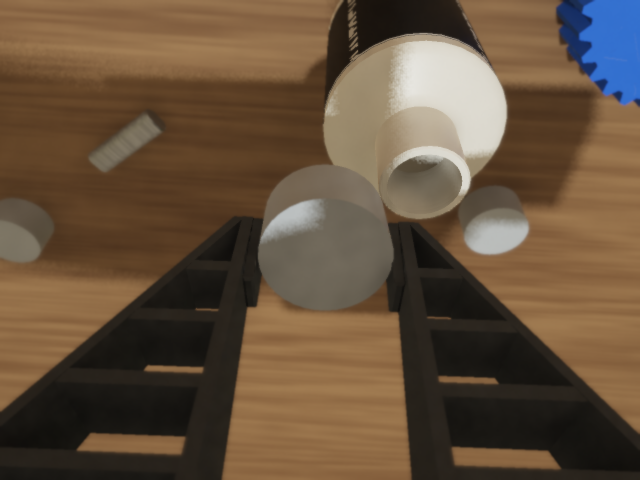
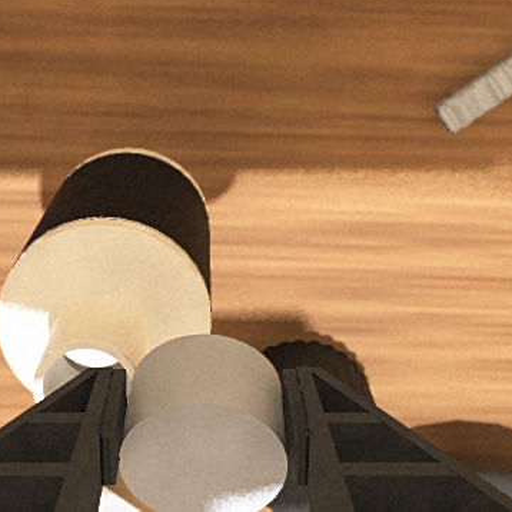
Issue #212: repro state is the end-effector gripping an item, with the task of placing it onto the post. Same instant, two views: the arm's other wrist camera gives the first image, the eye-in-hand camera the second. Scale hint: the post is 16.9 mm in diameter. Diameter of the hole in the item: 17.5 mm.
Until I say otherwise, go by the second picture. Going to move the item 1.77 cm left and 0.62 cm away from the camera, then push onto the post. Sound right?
No. Swing the item's back end 11 degrees toward the camera, pivoting on its leading end. Then make that move, and guide it straight on.

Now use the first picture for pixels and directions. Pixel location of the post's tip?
(424, 185)

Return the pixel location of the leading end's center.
(324, 219)

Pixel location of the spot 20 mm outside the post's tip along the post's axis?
(439, 263)

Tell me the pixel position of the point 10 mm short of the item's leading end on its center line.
(325, 249)

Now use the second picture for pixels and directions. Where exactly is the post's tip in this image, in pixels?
(87, 389)

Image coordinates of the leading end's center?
(206, 391)

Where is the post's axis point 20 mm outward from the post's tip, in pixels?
(62, 481)

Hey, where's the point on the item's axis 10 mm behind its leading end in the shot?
(203, 448)

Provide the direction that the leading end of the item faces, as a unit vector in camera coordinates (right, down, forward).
[0.03, -0.42, 0.91]

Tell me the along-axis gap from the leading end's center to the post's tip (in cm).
0.61 cm

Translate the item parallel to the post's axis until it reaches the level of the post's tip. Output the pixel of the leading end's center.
(206, 368)

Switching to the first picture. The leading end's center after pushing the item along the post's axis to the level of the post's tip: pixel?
(325, 198)

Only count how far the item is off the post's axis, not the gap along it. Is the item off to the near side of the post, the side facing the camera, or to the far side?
far

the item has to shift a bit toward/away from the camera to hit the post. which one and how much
toward, 0.9 mm
